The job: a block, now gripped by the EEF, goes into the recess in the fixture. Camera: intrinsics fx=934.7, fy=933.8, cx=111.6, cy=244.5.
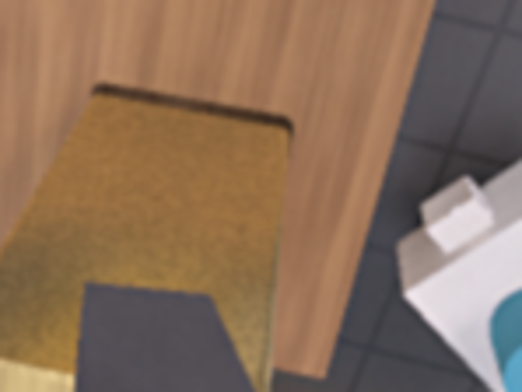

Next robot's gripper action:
It's lined up and straight, so push it straight in.

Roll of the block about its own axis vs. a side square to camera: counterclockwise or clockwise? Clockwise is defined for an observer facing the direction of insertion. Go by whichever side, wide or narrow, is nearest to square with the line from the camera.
counterclockwise
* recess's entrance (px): (177, 191)
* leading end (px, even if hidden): (174, 199)
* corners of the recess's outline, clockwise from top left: (91, 79), (297, 117), (256, 293), (71, 256)
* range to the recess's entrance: 18.3 cm
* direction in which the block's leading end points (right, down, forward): [0.19, -0.48, 0.86]
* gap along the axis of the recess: 3.4 mm
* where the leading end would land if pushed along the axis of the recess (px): (177, 192)
